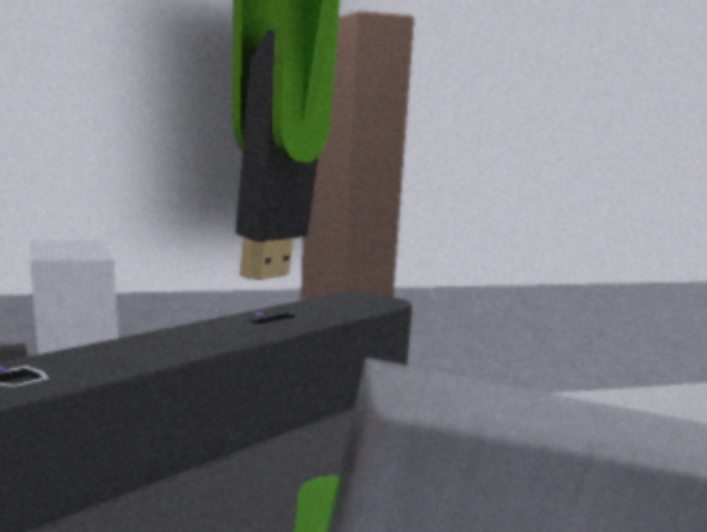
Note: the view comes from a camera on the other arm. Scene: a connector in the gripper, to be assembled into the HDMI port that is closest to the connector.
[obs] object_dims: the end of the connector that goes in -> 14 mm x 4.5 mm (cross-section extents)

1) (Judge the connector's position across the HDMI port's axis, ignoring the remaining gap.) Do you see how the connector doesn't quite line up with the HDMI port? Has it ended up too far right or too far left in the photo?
It's ended up too far left.
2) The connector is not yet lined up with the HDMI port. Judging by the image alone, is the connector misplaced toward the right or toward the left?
Toward the left
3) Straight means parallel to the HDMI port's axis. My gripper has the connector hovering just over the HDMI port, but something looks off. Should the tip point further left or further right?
Further right.
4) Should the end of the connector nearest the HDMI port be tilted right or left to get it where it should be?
right
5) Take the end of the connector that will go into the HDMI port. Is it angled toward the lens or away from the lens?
Away from the lens
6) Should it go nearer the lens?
No
